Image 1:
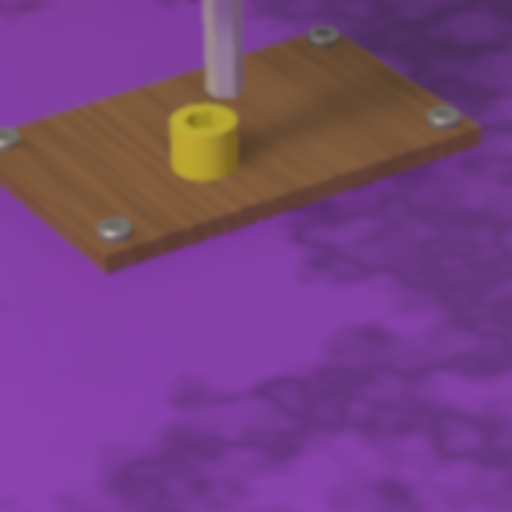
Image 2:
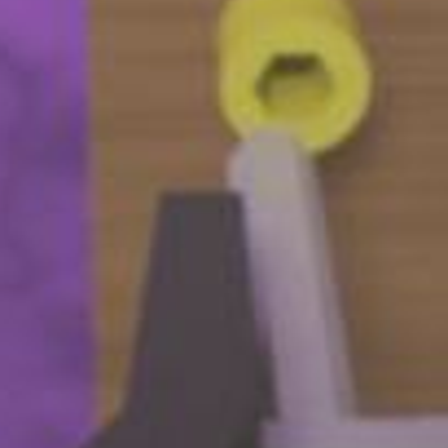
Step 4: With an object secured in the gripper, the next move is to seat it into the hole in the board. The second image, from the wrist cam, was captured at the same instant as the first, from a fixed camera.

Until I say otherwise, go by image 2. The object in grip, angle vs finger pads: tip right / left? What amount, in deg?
0 degrees
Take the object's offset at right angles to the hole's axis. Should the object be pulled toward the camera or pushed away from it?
pulled
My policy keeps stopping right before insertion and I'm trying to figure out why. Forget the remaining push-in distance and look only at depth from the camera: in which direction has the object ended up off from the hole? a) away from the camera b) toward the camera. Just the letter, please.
a
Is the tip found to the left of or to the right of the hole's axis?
left
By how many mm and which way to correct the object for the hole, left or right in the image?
3.1 mm right
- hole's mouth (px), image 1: (203, 120)
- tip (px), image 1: (225, 91)
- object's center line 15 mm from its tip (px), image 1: (222, 21)
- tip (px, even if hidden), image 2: (270, 159)
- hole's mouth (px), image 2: (295, 87)
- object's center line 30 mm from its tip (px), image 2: (298, 384)
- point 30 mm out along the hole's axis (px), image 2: (328, 284)
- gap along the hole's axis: 6.2 mm
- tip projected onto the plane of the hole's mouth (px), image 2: (266, 124)
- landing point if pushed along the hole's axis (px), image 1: (225, 120)
